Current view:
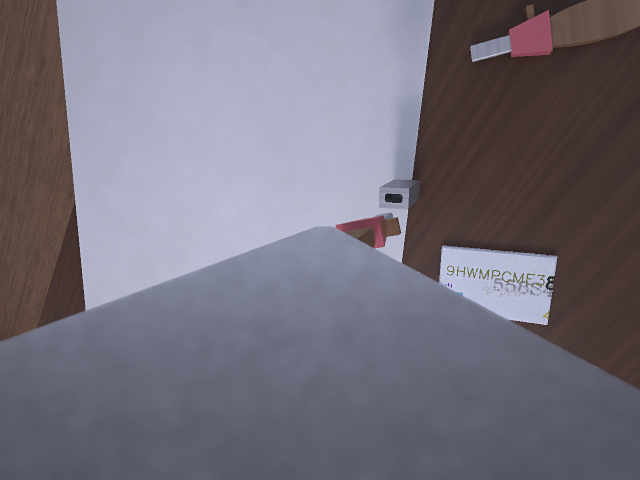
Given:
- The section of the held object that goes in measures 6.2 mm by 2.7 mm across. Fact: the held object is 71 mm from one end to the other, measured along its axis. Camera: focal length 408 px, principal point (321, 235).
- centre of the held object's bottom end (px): (384, 216)
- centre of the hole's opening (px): (393, 198)
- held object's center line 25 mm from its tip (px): (362, 233)
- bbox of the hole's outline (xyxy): [384, 193, 402, 203]
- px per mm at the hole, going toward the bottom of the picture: 2.5
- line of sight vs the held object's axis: 20 degrees
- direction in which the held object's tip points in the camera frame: [0.42, -0.25, 0.87]
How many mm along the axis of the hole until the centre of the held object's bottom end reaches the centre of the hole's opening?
Can't tell exactly when looking along the axis: roughly 6 to 23 mm. A look from the side would help.
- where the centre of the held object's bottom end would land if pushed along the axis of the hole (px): (393, 209)
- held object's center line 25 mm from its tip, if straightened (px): (367, 231)
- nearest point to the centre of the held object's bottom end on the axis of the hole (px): (385, 204)
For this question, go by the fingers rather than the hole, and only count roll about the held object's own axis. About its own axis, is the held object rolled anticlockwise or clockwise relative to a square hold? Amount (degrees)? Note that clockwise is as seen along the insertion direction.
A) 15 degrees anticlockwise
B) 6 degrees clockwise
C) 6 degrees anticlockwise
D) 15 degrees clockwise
A
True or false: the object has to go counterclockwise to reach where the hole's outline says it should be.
False.
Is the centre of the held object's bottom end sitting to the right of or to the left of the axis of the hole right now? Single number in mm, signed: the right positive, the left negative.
0.0
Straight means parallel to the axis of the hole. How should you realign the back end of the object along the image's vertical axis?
Tilt it up
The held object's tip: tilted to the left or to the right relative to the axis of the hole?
right
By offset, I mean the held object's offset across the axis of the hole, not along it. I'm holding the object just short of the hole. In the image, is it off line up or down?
down
